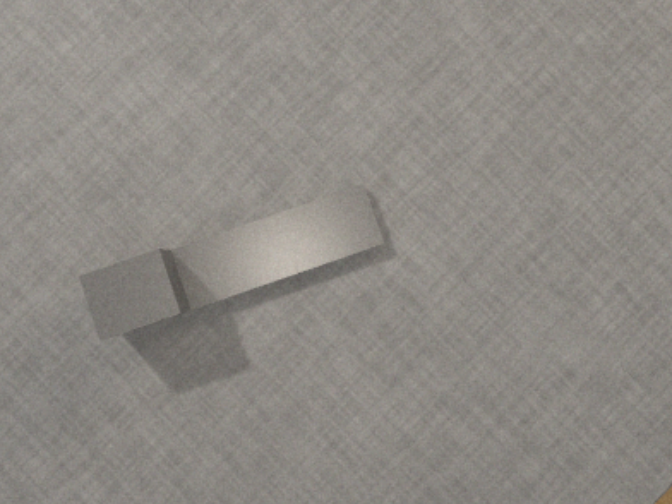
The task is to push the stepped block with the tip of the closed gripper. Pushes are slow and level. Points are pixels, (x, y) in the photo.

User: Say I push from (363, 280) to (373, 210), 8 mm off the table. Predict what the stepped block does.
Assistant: It slides, and turns counterclockwise by about 10° (seen from above).

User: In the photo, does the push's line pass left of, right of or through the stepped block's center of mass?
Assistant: Right of it

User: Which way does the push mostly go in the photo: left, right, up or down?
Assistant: up
